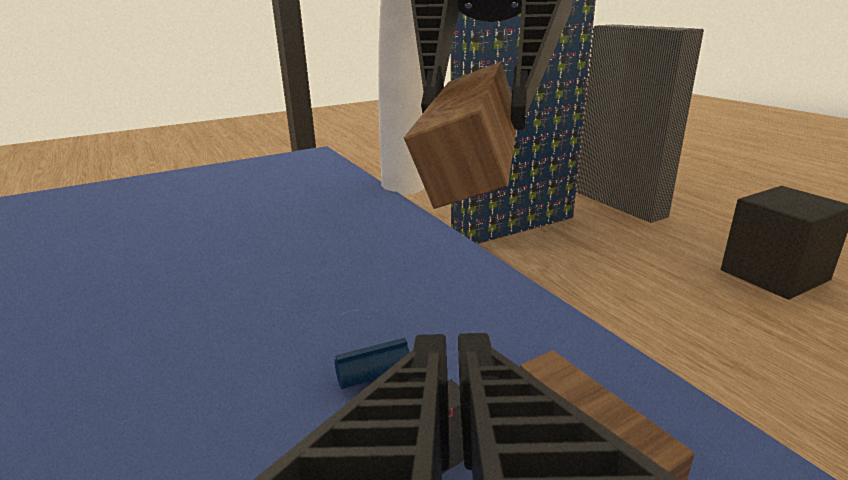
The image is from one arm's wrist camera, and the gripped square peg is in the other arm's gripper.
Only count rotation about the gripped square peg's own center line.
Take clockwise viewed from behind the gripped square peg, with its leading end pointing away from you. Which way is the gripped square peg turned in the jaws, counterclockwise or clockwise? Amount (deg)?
21° clockwise
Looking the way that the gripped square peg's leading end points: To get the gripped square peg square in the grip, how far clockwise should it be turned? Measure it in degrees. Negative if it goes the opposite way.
-21
